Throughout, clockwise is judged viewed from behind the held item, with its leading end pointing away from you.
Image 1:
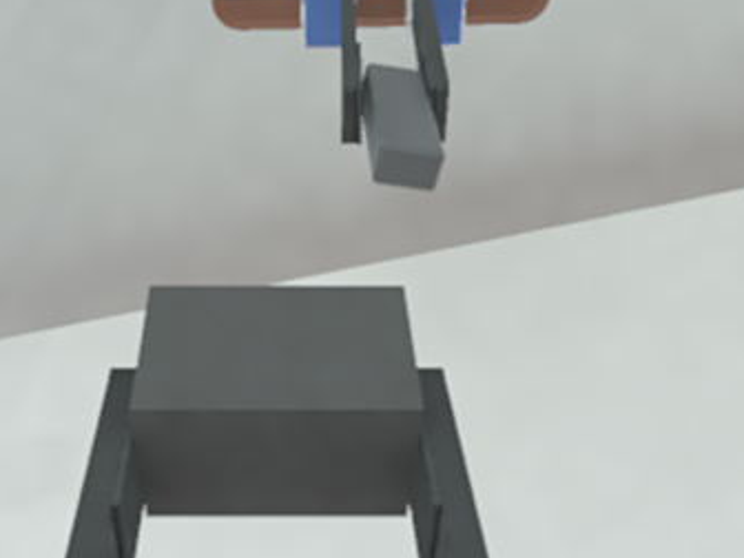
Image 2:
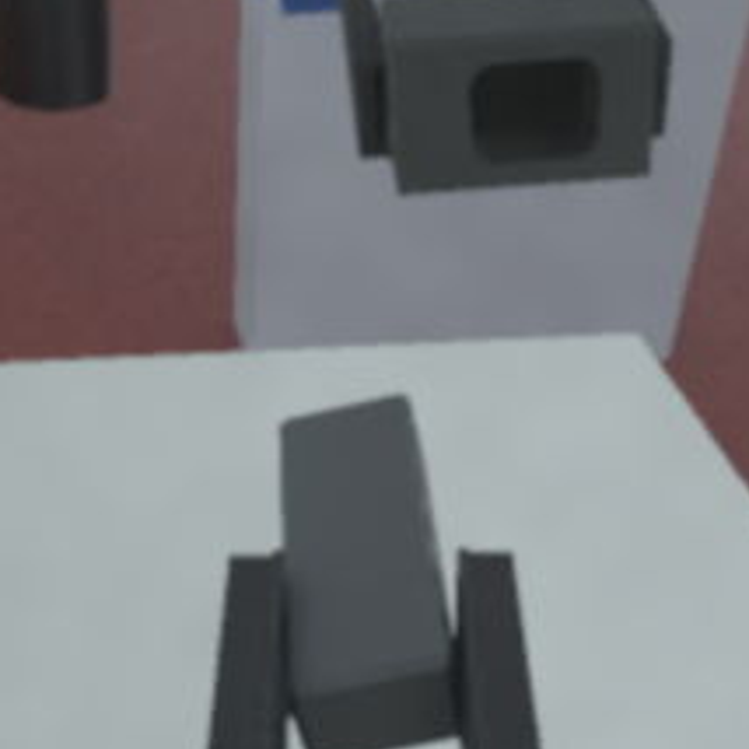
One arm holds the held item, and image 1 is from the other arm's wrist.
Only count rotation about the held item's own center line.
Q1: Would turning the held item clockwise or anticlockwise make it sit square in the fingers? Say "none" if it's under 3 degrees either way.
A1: Clockwise
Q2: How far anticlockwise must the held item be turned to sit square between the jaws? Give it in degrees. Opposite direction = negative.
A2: -12
